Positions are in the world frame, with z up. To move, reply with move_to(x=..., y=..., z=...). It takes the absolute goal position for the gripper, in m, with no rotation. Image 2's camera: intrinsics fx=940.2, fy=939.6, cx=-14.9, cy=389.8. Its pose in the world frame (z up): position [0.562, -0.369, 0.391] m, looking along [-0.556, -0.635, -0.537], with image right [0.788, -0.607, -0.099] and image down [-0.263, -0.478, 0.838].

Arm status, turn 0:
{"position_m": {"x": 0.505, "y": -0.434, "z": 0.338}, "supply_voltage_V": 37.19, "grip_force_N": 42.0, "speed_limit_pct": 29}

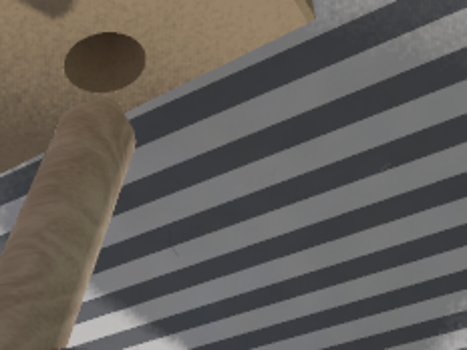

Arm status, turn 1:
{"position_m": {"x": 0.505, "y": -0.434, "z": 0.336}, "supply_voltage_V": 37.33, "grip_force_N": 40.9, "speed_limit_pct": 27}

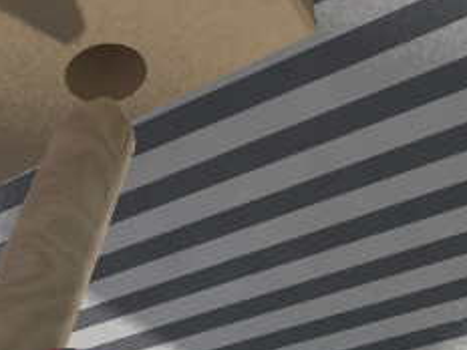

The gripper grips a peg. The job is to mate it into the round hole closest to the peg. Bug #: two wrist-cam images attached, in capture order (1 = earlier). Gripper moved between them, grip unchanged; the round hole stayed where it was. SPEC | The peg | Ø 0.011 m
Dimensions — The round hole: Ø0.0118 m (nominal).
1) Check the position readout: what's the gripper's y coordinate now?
-0.434 m
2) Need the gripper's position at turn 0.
{"x": 0.505, "y": -0.434, "z": 0.338}
